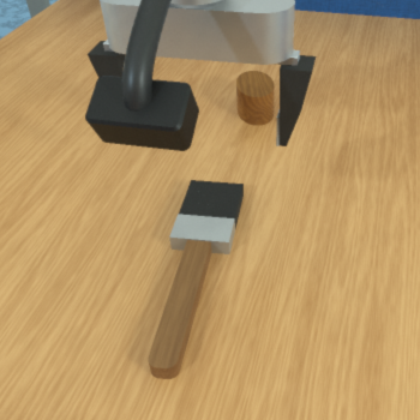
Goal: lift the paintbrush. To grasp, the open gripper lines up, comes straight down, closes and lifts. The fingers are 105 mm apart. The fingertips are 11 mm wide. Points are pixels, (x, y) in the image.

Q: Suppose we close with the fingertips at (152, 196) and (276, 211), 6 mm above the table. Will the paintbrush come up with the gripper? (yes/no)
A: yes
